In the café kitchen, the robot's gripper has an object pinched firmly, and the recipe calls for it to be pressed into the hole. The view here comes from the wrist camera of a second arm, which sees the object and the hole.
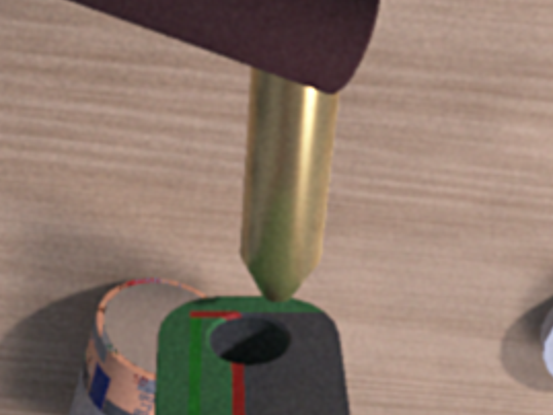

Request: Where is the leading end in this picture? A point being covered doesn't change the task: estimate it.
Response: (277, 292)
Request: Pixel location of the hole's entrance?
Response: (248, 338)
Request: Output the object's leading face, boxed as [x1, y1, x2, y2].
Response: [260, 282, 293, 302]
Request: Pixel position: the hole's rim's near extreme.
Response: (247, 363)
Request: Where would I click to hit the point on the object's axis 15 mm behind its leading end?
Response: (285, 194)
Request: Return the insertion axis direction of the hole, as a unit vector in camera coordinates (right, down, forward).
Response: [0.00, 0.75, 0.66]
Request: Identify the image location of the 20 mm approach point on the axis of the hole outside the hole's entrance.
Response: (252, 210)
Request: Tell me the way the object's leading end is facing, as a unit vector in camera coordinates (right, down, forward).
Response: [-0.03, 0.73, 0.68]
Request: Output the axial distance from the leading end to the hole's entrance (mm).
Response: 6.9
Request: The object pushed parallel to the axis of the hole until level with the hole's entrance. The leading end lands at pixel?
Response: (275, 333)
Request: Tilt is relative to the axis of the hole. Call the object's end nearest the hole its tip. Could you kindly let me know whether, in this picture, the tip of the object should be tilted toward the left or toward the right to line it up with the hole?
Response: The tip should be tilted toward the right.
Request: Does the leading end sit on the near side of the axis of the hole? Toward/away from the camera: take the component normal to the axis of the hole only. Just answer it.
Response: No
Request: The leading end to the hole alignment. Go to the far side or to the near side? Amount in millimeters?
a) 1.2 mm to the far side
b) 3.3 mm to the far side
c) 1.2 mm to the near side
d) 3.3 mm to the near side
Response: c
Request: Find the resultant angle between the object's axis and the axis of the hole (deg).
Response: 2
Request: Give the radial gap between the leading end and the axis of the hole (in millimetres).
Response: 3.8
